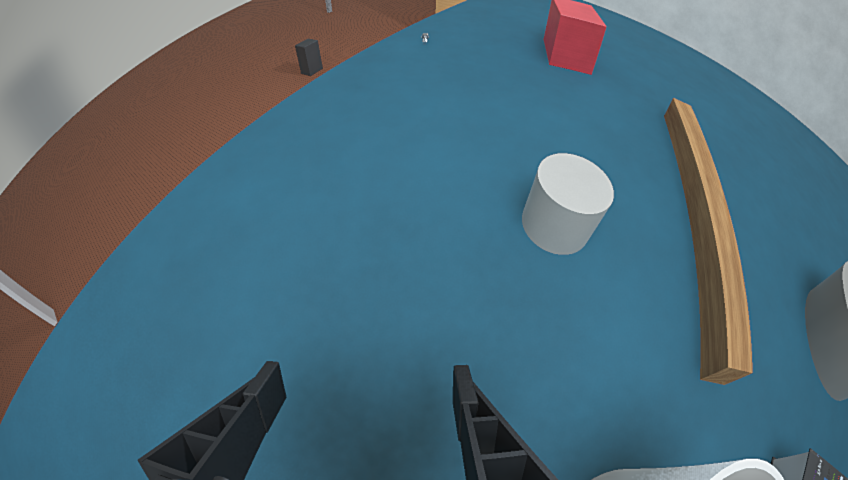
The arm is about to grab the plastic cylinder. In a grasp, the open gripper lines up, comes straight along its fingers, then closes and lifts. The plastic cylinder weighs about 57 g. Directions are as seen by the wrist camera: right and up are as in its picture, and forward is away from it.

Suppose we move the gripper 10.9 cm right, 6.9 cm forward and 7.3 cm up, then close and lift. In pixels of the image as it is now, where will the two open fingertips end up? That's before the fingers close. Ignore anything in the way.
(527, 201) and (621, 203)

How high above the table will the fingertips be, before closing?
2.6 cm

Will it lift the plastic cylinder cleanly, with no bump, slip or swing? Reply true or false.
true
